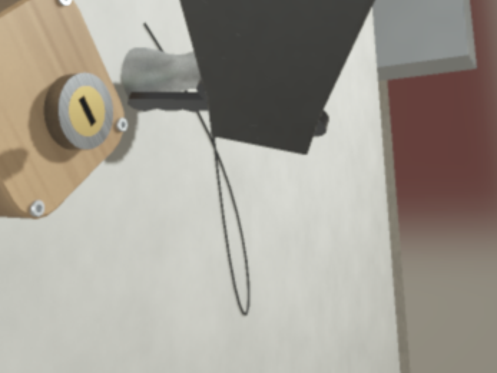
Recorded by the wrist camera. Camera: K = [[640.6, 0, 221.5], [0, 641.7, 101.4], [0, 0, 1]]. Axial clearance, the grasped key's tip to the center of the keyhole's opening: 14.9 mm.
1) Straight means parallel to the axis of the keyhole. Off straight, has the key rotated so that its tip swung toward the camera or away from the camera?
Away from the camera
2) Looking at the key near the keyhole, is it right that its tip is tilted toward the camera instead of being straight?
No
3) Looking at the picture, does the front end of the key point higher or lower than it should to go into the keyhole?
higher
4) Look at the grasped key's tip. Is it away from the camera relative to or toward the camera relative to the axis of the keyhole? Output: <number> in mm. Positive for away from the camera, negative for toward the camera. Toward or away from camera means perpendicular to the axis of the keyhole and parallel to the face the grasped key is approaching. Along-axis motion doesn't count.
2.0
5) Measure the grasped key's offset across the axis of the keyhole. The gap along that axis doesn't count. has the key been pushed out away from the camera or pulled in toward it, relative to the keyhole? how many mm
pushed out away from the camera, 2.0 mm
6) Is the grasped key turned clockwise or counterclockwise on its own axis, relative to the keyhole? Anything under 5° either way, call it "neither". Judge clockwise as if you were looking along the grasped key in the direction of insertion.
Counterclockwise
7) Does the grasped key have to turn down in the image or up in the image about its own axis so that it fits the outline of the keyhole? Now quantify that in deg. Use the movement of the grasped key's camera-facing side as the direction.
Up, 30°
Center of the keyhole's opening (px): (87, 111)
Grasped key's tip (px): (131, 102)
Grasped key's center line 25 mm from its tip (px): (202, 103)
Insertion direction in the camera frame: [-0.84, 0.06, 0.53]
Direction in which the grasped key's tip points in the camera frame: [-0.80, -0.01, 0.60]
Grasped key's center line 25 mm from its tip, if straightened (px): (206, 97)
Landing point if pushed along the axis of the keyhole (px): (91, 105)
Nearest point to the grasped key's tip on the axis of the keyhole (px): (127, 108)
